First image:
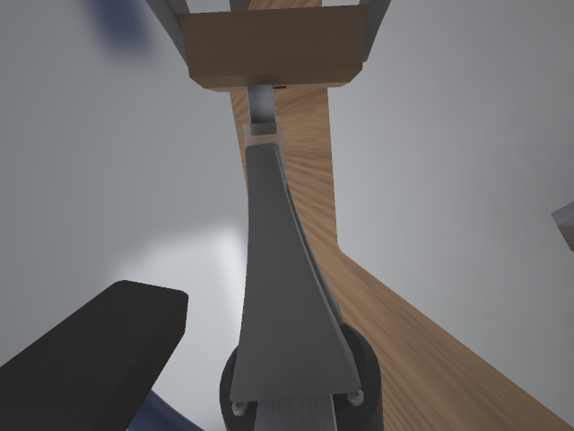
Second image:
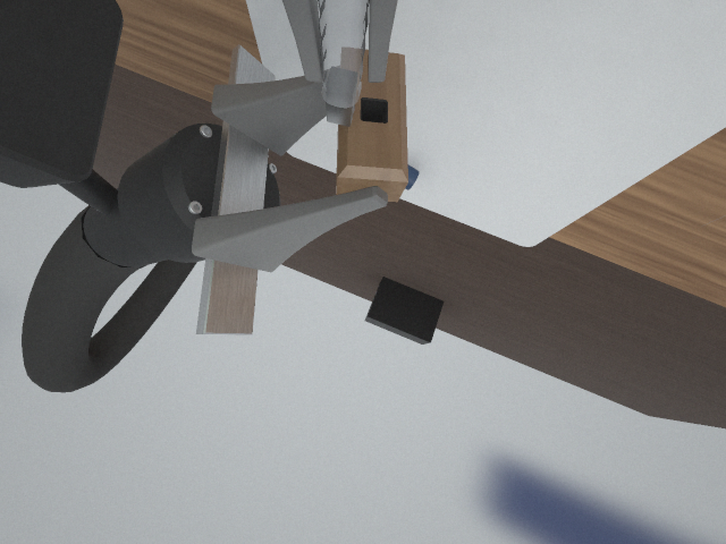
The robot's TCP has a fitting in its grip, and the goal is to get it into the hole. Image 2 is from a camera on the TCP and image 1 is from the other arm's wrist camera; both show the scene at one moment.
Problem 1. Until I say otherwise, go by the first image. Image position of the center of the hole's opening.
[273, 87]
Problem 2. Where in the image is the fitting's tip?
[258, 86]
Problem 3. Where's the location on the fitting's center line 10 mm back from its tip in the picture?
[262, 126]
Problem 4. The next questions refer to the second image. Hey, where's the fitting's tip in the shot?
[340, 115]
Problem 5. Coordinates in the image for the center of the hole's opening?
[374, 110]
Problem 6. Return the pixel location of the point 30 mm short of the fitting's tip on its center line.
[344, 2]
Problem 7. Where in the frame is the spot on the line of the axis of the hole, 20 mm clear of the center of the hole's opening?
[388, 48]
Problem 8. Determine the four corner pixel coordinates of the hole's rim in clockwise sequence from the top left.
[361, 98], [386, 100], [386, 122], [361, 119]
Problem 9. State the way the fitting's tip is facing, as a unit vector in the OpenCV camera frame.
[-0.10, 0.26, 0.96]
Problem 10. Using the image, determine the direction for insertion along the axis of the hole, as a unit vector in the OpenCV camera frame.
[-0.14, 0.23, 0.96]
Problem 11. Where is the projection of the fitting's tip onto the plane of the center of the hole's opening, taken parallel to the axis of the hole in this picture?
[340, 115]
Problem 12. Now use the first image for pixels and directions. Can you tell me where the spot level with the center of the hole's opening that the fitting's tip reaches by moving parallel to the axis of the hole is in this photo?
[258, 85]
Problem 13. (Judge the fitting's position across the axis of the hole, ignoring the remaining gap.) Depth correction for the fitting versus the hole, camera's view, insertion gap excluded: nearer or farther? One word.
farther
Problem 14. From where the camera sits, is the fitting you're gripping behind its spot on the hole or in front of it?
In front
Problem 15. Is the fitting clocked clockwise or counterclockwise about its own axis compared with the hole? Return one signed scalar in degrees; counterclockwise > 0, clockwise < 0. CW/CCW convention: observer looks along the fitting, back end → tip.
-10.4
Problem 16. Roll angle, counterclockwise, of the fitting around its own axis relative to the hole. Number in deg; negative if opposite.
-10.4
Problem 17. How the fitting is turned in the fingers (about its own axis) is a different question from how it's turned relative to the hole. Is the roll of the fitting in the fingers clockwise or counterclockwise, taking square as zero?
Clockwise
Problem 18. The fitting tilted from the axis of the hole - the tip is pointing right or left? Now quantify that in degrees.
Left, 1.6 deg
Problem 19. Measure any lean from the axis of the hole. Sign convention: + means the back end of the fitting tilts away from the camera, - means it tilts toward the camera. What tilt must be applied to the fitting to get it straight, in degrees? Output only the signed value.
+2.1
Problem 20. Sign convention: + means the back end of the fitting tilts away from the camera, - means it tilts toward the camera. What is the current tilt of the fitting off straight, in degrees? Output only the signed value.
-2.1
